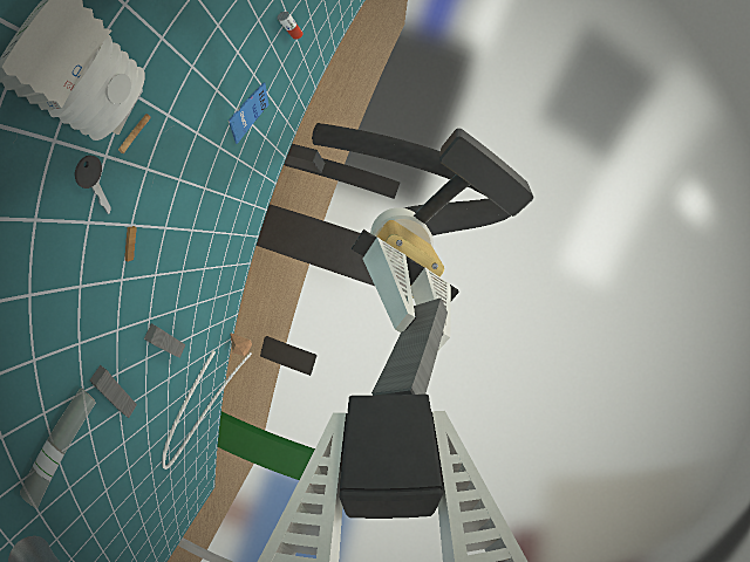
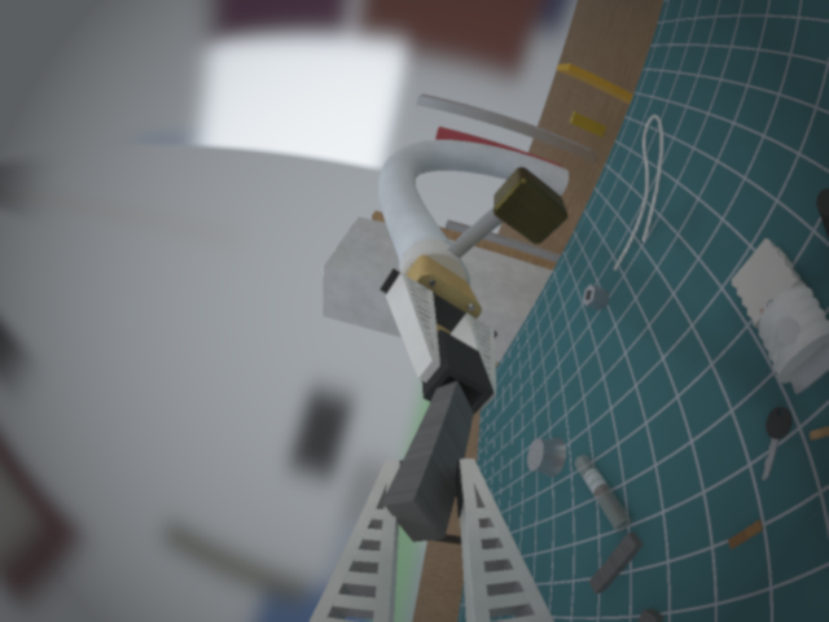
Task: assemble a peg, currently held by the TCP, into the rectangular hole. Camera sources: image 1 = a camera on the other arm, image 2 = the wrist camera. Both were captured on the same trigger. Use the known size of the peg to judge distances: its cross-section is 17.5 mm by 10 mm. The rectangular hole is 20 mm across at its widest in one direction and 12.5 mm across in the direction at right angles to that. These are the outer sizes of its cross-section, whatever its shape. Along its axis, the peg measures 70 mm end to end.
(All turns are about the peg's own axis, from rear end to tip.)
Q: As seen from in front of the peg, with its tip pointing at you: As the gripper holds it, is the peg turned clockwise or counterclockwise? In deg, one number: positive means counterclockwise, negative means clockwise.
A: -27

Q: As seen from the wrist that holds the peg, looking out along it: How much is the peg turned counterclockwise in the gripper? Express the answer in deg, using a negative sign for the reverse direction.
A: 27

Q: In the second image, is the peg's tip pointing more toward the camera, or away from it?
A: Away
